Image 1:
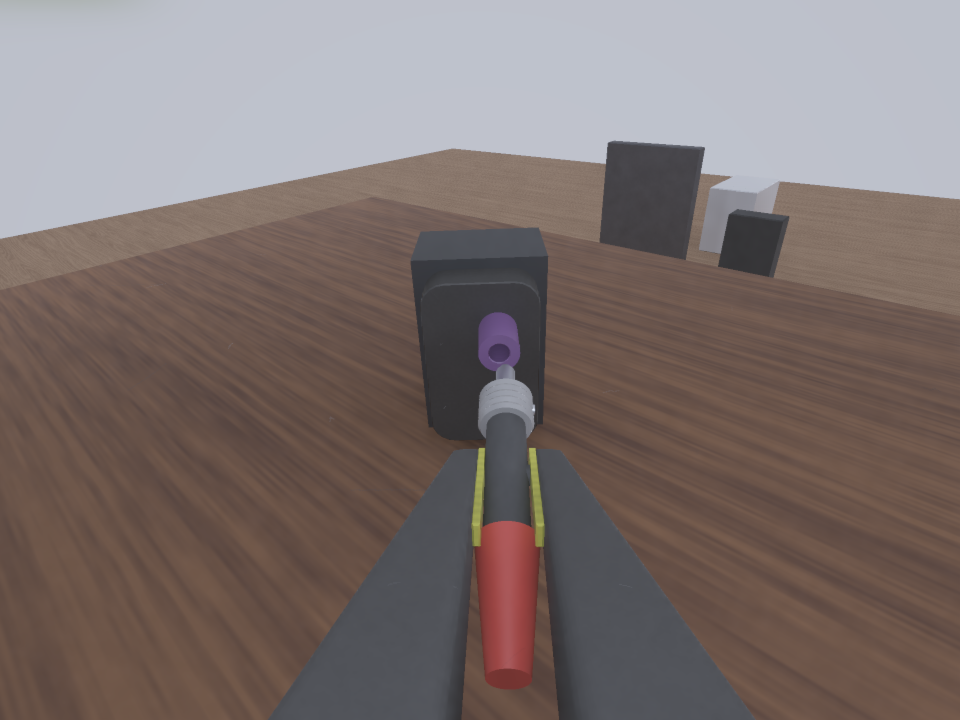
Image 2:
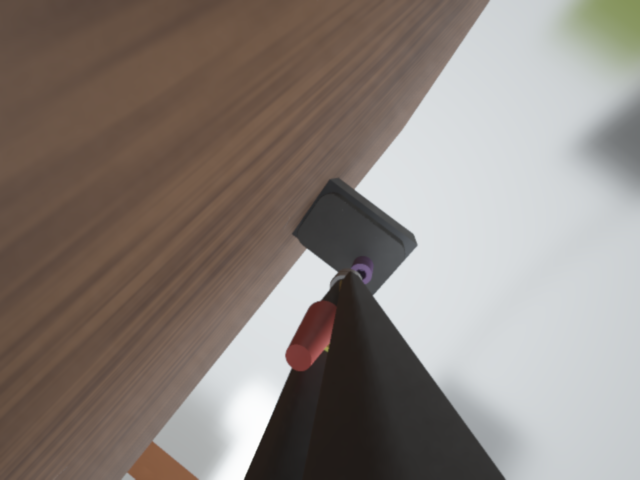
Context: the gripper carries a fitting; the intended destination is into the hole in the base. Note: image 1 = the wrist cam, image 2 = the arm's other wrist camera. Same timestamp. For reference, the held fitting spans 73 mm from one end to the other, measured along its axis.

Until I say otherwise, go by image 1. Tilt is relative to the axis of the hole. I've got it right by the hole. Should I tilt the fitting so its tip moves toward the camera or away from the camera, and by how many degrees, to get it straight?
Tip away from the camera, 5°
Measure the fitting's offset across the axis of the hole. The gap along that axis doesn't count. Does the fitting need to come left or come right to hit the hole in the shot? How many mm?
Left, 1.3 mm
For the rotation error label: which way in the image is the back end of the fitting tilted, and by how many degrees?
Left, 2°
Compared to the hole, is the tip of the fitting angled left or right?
Right.
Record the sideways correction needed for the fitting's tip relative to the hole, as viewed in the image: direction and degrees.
Left, 2°
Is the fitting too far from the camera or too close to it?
Too far from the camera, by 3.0 mm.
